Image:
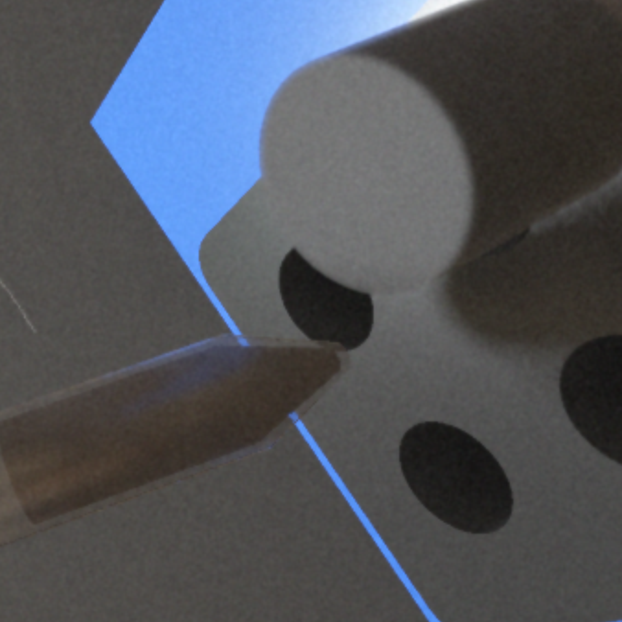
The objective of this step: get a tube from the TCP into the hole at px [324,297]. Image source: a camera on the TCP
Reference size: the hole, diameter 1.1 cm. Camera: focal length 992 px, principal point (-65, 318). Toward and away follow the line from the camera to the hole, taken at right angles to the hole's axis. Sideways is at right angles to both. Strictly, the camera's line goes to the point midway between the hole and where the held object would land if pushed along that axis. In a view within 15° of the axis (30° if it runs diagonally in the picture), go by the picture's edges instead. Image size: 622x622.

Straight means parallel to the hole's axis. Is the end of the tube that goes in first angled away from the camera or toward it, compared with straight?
toward
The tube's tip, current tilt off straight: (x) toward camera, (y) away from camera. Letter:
x
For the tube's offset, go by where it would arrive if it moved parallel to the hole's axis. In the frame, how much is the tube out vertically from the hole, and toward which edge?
5.2 mm, toward the bottom edge
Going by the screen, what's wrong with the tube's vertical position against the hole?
It's low
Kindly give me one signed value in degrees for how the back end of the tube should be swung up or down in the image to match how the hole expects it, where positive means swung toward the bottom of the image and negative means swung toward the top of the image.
+9°
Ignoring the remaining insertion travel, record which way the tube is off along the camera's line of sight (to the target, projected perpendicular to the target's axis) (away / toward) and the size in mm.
Toward, 7.5 mm
